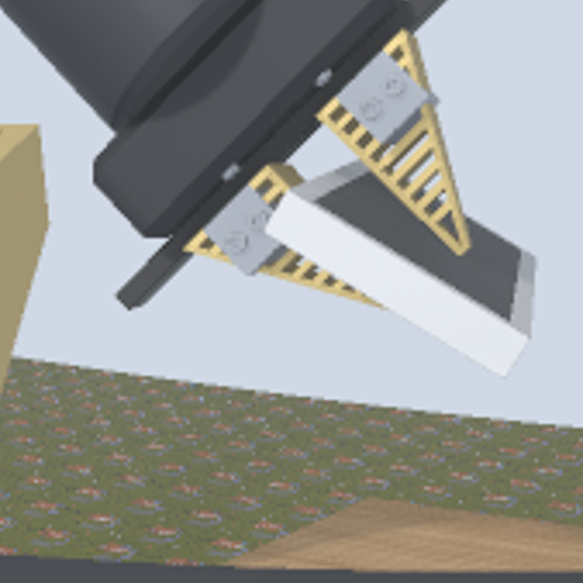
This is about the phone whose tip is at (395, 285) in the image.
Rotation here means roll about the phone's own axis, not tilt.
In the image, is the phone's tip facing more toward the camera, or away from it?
Toward
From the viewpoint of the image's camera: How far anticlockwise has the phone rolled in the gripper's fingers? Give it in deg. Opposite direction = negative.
+14
